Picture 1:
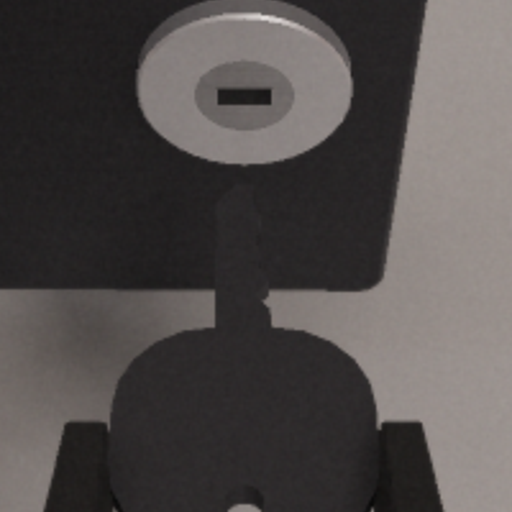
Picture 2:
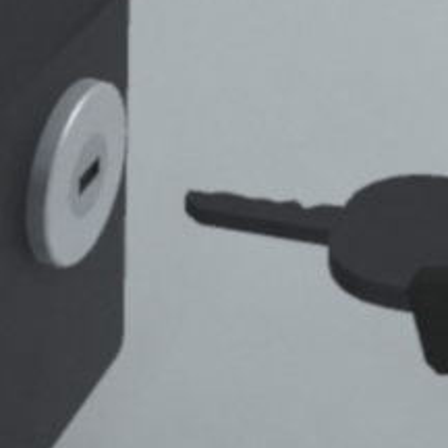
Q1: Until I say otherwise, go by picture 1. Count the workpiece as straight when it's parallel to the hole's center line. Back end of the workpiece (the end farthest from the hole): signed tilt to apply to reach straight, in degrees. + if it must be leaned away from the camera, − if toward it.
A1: 5.3°

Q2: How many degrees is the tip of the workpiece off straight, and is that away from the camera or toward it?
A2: 5.3°, away from the camera

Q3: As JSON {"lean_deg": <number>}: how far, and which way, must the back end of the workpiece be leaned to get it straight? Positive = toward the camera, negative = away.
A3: {"lean_deg": -5.3}
